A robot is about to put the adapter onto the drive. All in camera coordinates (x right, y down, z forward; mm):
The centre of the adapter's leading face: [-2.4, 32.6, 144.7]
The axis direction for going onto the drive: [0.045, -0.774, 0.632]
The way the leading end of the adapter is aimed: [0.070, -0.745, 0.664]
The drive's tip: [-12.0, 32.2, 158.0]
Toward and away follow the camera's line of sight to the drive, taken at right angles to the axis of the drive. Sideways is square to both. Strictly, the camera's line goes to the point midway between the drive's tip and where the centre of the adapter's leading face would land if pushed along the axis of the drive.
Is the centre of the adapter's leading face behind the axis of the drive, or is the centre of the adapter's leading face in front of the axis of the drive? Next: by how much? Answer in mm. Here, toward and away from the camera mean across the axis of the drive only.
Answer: In front, 11 mm
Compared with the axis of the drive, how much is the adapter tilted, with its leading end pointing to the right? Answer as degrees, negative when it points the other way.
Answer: +2
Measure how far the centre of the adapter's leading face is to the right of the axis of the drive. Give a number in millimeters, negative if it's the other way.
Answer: +9
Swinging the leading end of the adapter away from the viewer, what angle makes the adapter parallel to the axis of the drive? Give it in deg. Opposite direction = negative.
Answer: -2
